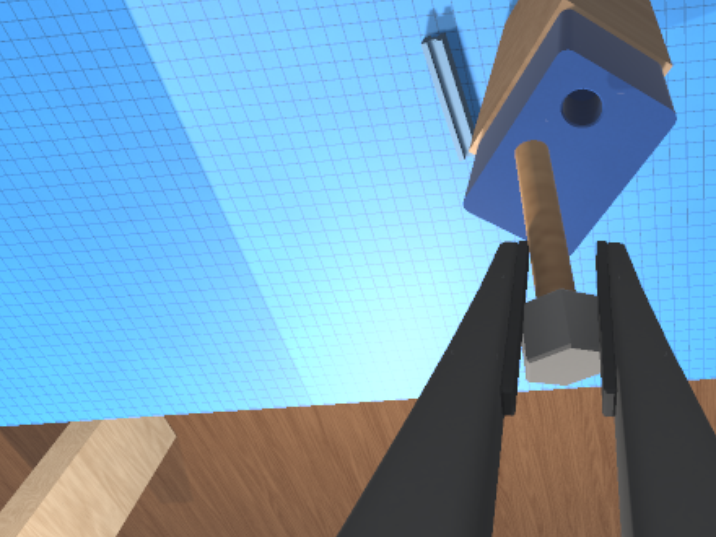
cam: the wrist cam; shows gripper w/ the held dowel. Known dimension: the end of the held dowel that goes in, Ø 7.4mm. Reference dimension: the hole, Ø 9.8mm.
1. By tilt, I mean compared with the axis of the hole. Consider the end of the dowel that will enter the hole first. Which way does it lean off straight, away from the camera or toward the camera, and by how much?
Toward the camera, 19°
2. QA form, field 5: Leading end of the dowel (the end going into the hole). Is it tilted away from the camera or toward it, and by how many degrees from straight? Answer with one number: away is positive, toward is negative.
-19°
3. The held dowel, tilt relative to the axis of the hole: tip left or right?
left
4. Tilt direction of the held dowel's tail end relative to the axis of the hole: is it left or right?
right
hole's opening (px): (582, 108)
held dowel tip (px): (531, 151)
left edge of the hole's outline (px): (562, 107)
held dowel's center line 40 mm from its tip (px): (559, 318)
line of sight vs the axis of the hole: 25 deg
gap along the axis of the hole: 22.4 mm
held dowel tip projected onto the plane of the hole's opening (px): (536, 107)
